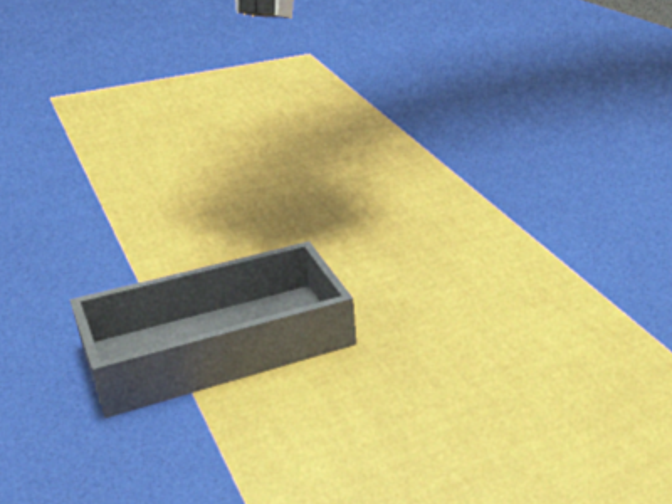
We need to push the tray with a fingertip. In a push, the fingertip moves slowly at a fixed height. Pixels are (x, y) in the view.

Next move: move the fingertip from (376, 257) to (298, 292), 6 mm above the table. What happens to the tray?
It slides along with almost no turn.
